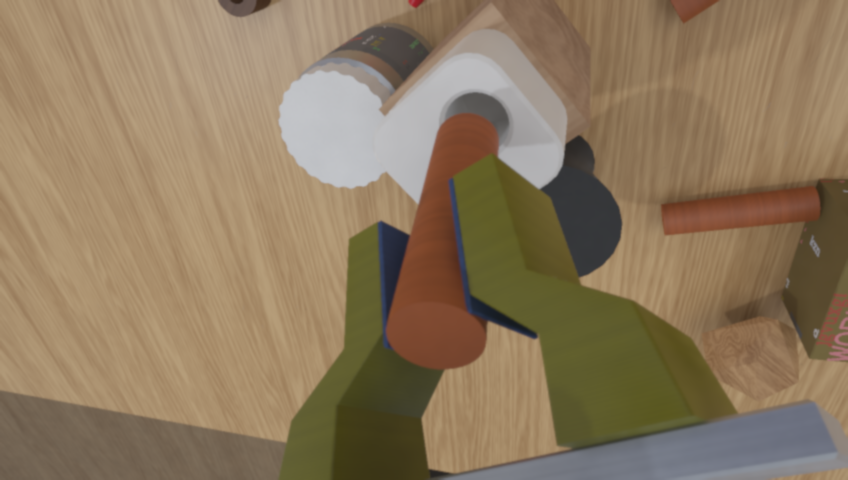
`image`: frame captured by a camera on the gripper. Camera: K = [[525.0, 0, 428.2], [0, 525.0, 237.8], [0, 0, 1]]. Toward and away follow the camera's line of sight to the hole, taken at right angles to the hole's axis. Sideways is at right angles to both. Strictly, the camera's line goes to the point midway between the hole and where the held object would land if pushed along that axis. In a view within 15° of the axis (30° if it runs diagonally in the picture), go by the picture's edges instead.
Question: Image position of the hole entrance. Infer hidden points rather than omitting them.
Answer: (475, 126)
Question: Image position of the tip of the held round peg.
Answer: (467, 142)
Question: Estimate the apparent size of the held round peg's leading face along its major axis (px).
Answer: 63 px
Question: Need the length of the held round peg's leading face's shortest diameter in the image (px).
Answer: 56 px
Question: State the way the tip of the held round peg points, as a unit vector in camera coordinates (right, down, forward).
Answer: [0.13, -0.62, 0.77]
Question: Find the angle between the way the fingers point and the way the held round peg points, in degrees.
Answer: 24 degrees
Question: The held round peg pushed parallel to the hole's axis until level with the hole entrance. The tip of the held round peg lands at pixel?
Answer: (474, 126)
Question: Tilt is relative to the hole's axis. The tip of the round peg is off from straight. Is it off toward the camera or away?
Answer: toward
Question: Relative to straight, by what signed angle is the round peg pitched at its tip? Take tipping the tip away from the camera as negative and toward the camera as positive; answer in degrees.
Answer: +2°
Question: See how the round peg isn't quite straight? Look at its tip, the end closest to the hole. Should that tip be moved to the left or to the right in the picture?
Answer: Right
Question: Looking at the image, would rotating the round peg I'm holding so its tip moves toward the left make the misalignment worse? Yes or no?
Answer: Yes
